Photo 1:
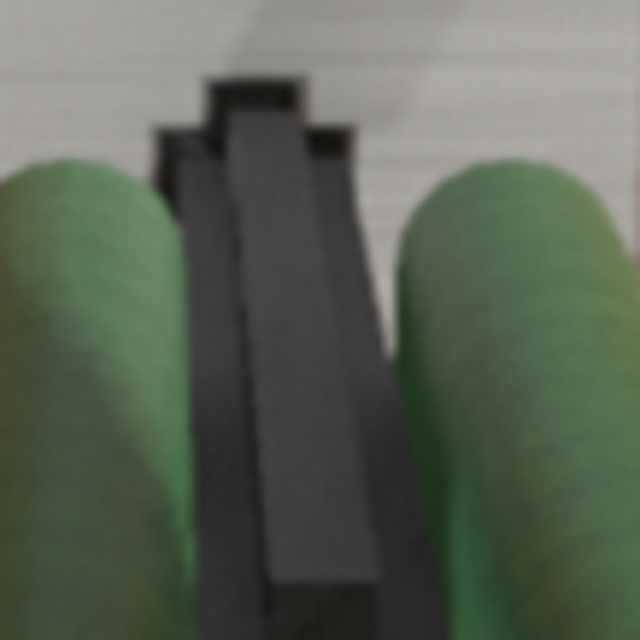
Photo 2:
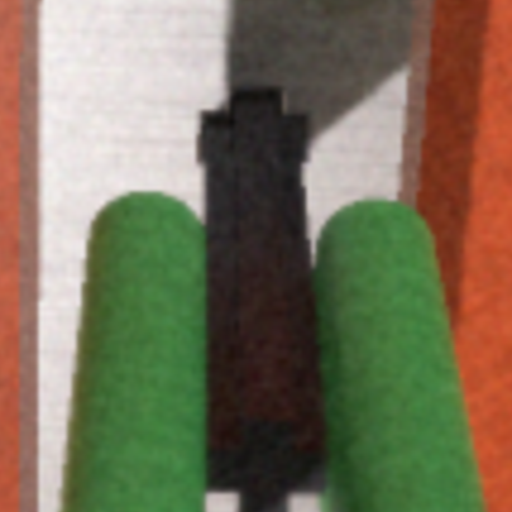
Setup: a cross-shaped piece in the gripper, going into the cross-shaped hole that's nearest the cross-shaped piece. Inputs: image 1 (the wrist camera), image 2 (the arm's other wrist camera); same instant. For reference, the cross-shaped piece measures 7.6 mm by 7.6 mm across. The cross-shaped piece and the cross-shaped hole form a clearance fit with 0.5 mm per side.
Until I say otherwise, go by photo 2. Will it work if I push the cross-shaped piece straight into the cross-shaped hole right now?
Yes. It's lined up and straight, so guide it straight in.
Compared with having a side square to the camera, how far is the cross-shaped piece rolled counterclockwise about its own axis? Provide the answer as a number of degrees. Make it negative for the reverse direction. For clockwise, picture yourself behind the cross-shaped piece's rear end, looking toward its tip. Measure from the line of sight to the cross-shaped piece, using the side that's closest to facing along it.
-5
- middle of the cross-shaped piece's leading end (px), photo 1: [263, 192]
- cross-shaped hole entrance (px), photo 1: [254, 174]
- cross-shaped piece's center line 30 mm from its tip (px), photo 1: [296, 476]
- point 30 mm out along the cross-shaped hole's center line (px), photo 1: [284, 448]
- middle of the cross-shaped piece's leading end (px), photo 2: [251, 146]
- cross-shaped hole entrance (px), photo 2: [255, 138]
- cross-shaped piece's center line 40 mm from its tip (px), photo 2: [263, 421]
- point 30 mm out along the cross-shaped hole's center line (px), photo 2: [264, 328]
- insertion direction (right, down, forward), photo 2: [-0.01, -0.41, 0.91]
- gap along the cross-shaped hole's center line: 1.9 mm
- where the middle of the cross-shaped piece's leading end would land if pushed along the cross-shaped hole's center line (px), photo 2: [251, 136]
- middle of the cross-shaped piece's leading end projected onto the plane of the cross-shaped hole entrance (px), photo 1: [261, 179]
